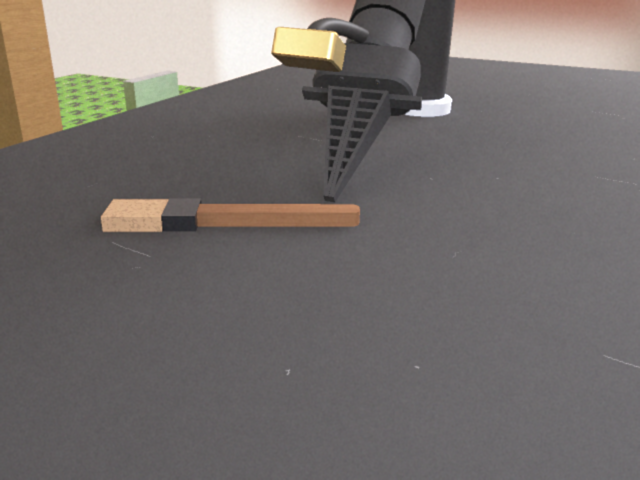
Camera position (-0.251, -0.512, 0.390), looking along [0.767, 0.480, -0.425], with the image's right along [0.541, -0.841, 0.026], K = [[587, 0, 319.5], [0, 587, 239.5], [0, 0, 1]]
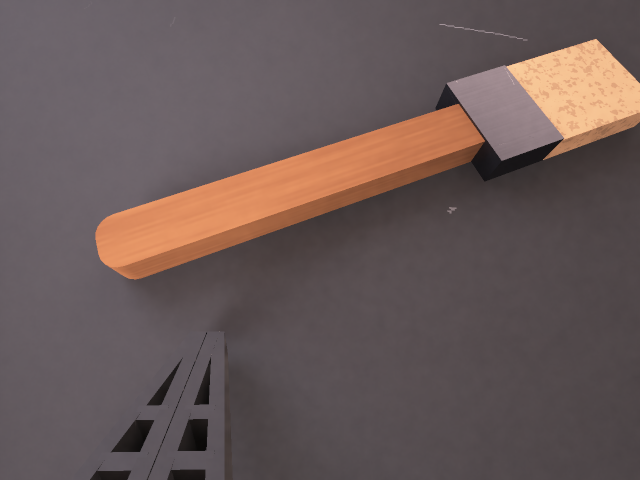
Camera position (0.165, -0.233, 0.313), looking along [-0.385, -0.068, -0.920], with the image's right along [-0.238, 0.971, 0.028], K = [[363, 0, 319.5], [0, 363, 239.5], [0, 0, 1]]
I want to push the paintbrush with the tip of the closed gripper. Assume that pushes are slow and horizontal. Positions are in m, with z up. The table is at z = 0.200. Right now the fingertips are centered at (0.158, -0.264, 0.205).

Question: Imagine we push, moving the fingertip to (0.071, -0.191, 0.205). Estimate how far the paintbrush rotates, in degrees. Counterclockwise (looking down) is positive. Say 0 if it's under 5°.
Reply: 0
